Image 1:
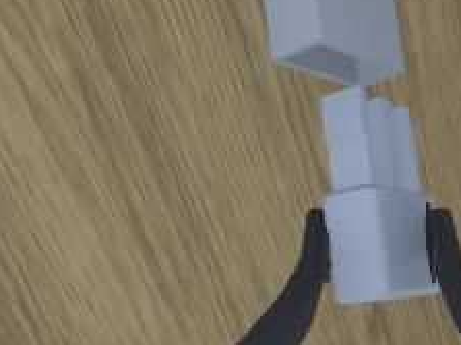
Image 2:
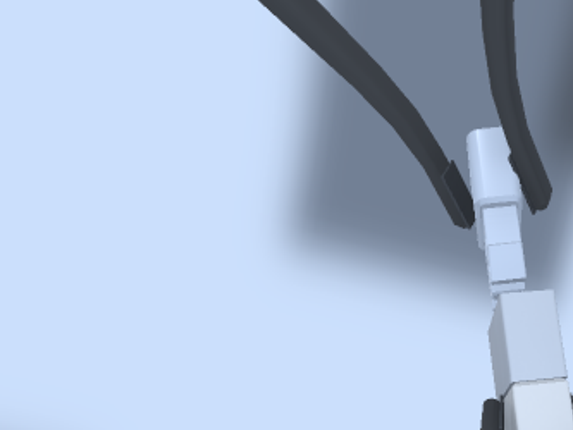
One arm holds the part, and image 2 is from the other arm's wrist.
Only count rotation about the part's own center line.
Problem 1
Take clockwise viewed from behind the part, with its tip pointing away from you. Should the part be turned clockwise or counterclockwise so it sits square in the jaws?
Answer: Clockwise
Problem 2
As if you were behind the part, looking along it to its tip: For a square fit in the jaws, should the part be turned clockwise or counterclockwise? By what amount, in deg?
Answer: Clockwise, 29°
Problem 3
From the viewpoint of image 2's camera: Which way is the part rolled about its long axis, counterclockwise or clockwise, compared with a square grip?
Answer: Clockwise
